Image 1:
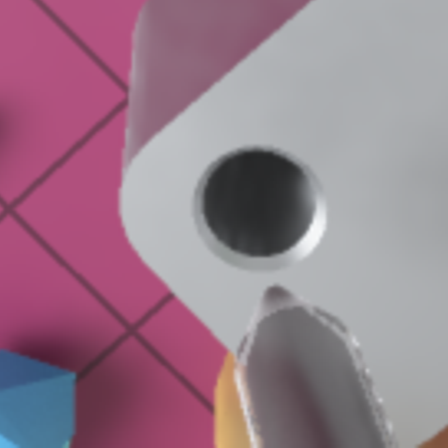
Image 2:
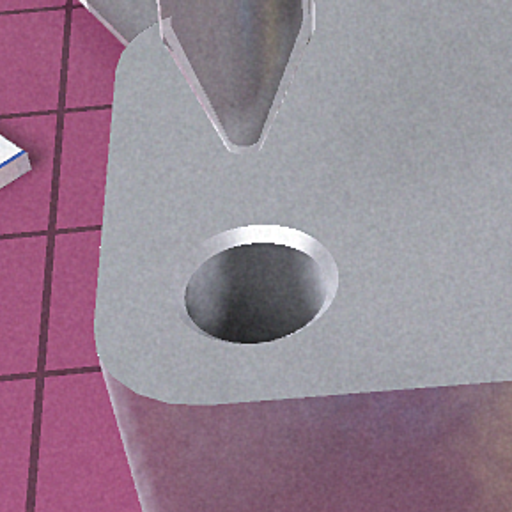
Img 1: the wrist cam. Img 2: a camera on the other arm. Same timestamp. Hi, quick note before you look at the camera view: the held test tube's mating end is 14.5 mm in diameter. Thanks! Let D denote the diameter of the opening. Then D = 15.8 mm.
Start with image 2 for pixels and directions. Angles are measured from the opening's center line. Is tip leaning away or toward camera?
toward
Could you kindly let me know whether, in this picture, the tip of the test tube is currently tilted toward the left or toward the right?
The tip is tilted toward the left.
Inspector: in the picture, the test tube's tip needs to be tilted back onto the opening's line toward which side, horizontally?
Right
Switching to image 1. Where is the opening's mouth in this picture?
(259, 209)
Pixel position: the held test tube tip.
(275, 299)
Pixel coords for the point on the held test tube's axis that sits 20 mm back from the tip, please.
(311, 407)
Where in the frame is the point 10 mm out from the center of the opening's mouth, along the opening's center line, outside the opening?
(264, 250)
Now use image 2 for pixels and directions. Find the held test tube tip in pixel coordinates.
(244, 144)
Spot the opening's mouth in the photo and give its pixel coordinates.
(254, 282)
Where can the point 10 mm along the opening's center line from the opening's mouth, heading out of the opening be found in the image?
(243, 214)
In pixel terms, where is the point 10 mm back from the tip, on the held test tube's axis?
(239, 55)
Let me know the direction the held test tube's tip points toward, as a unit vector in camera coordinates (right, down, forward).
[-0.02, 0.72, 0.69]
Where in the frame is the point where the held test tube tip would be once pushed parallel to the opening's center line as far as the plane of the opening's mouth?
(265, 281)
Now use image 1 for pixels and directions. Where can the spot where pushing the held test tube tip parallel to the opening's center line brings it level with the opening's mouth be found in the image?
(265, 215)
